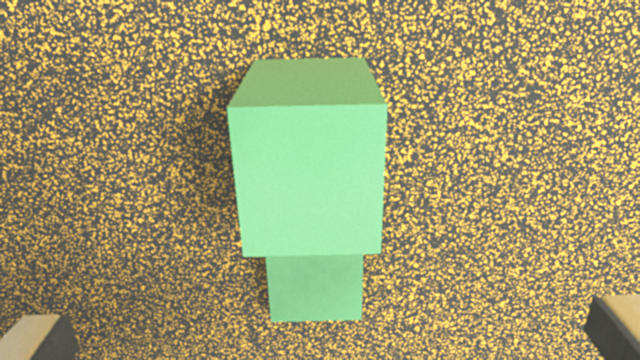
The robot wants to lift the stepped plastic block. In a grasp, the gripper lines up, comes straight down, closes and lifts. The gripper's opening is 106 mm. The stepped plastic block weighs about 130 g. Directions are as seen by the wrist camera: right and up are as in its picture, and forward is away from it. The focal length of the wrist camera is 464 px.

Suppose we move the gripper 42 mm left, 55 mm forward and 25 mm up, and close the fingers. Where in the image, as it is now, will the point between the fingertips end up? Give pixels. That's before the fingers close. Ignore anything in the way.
(196, 194)

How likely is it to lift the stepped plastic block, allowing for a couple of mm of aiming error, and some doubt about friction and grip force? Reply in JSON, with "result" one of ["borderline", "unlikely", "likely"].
{"result": "unlikely"}

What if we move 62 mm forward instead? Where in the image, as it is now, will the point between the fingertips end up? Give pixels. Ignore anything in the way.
(326, 266)

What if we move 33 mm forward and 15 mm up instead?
(327, 232)
